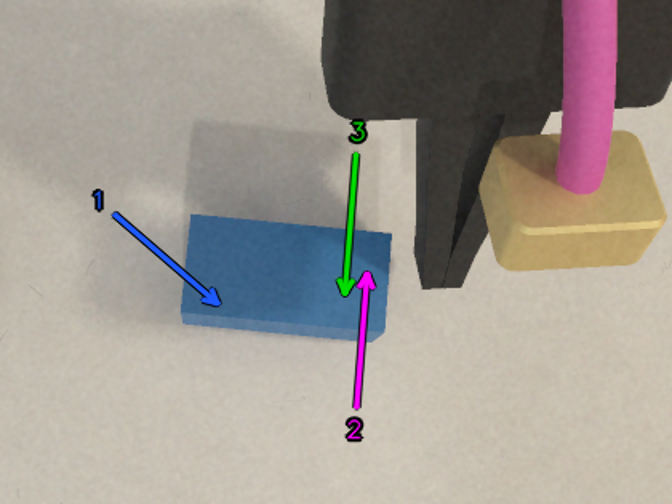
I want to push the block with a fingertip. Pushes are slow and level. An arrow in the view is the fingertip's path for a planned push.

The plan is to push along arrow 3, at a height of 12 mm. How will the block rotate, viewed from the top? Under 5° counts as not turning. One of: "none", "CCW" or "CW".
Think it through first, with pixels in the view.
The push goes from (355, 154) to (344, 293).
In the view, it goes mostly down.
The center of mass is at (284, 280).
The push's line passes right of the center of mass.
Pushing down, right of the center of mass, turns it clockwise.
Answer: CW
